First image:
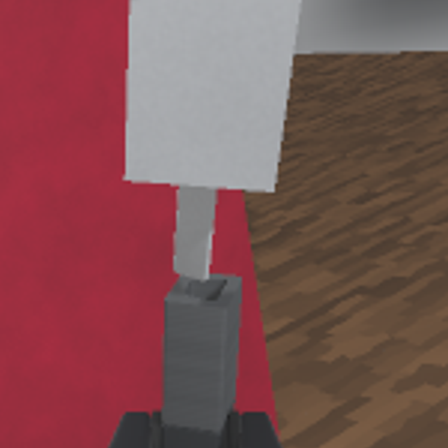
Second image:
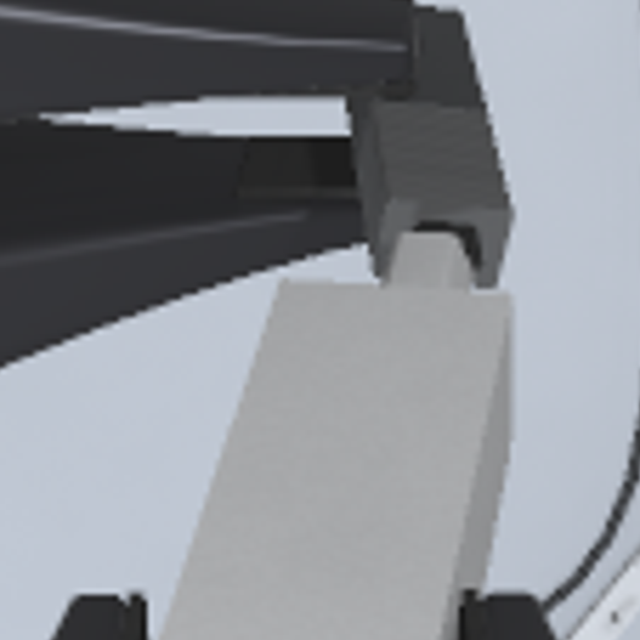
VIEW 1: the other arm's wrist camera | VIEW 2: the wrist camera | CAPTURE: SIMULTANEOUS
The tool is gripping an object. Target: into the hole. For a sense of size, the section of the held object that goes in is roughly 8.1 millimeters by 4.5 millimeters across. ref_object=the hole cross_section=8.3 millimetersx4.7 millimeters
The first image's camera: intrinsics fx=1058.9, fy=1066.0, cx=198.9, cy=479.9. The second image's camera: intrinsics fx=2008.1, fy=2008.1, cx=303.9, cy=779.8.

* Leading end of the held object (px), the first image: x=191, y=262
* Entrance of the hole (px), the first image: x=204, y=288
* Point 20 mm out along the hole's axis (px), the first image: x=211, y=129
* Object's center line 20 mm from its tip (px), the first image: x=203, y=112
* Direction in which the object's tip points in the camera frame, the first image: [-0.08, 0.69, 0.72]
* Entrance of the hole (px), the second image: x=442, y=244
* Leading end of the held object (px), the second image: x=429, y=252
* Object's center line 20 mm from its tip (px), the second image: x=391, y=395
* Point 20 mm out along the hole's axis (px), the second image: x=469, y=374
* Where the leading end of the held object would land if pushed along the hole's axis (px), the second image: x=424, y=228
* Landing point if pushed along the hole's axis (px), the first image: x=190, y=292
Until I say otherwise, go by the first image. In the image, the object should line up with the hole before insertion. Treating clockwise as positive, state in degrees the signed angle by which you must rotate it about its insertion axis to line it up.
+12°
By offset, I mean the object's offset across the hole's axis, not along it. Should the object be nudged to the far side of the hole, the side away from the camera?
Yes
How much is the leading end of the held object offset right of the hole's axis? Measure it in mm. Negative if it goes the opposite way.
-1.8
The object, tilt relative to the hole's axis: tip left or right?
Left
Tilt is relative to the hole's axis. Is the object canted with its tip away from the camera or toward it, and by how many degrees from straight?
Tip away from the camera, 15°
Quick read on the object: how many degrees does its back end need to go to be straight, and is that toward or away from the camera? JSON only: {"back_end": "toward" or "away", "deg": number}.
{"back_end": "away", "deg": 15}
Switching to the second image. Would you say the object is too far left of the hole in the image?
Yes
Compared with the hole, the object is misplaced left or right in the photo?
Left
